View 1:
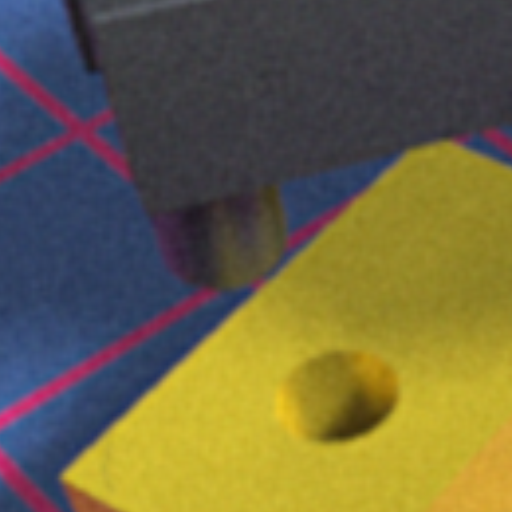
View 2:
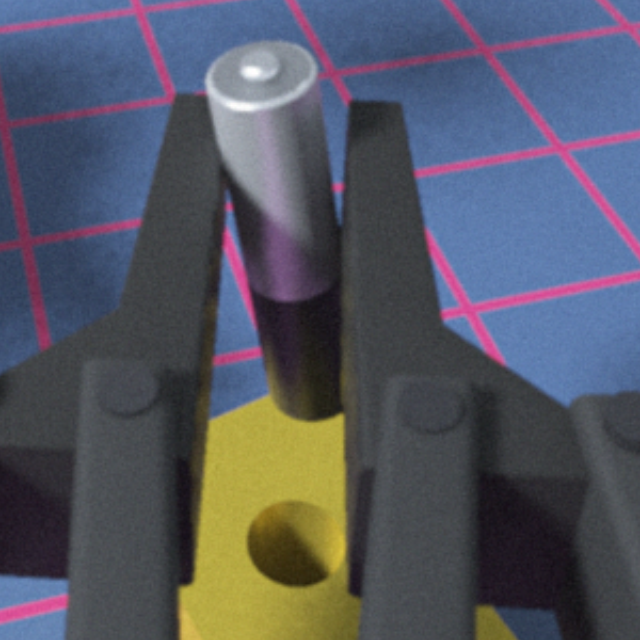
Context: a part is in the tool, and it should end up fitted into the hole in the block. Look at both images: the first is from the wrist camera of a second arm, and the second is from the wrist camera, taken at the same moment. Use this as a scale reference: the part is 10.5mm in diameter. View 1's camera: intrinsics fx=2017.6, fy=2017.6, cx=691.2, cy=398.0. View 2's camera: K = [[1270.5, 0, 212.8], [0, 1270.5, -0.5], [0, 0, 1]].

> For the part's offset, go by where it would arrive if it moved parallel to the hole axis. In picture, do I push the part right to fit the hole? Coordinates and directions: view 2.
No
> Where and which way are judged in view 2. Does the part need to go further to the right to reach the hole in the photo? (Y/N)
N
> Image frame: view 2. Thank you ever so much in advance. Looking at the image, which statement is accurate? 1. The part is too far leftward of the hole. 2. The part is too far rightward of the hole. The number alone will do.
2
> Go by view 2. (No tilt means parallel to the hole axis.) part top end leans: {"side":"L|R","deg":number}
{"side":"L","deg":9}
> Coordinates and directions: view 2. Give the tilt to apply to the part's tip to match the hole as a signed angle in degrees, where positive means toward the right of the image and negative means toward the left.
-9°
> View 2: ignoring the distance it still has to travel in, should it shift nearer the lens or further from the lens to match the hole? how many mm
nearer the lens, 6 mm
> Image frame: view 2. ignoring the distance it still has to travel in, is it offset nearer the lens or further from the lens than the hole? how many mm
further from the lens, 6 mm
